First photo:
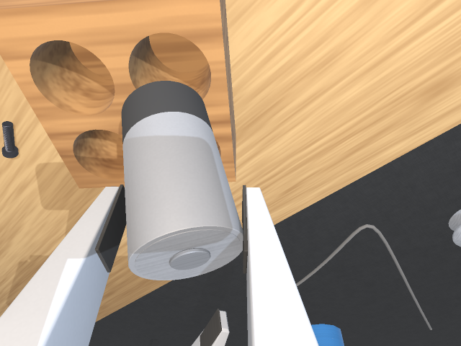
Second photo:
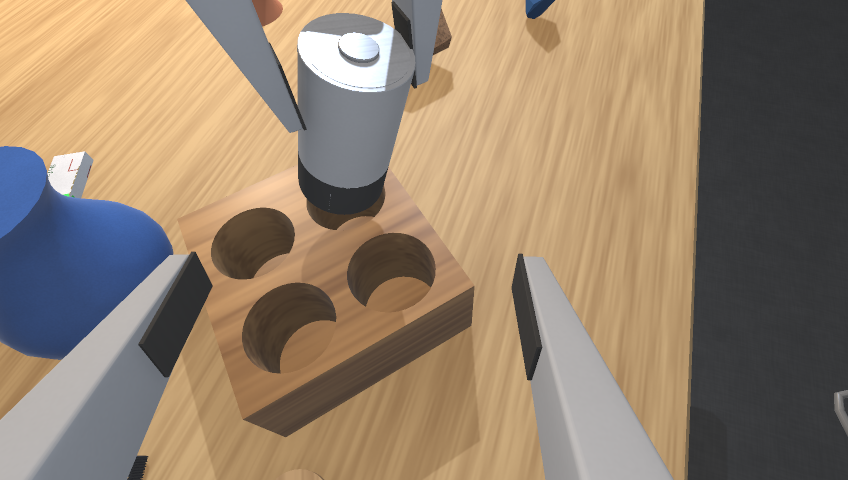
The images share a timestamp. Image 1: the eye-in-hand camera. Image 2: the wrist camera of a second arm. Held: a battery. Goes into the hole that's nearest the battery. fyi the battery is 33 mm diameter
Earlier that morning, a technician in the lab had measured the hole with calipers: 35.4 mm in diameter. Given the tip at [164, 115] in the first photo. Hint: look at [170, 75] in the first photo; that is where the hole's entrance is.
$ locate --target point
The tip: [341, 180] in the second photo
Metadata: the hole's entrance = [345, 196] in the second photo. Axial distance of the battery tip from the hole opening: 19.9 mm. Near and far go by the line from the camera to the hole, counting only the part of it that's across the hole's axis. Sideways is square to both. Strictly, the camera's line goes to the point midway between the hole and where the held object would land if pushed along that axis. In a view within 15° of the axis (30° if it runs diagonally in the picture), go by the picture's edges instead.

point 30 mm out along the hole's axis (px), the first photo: [157, 112]
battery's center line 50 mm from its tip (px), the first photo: [183, 223]
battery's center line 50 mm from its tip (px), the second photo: [354, 80]
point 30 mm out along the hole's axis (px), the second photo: [329, 150]
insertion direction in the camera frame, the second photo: [0.06, 0.53, 0.84]
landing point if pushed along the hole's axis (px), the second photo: [351, 209]
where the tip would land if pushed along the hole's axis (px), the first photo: [172, 91]
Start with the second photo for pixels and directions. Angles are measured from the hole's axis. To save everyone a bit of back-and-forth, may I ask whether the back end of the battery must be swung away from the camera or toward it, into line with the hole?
Away
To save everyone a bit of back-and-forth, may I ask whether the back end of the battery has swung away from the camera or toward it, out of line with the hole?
Toward
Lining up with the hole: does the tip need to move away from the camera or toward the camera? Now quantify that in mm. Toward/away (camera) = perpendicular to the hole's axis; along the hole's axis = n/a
away, 7.6 mm
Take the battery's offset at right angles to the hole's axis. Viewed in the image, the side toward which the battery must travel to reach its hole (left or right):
Left
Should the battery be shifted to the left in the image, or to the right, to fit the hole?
It should be shifted to the left.
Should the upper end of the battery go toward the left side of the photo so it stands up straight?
Yes
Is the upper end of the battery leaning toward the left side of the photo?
No
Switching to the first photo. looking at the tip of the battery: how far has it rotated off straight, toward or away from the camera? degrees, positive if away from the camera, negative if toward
-2°
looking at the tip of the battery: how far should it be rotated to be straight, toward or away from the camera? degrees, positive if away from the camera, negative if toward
+2°
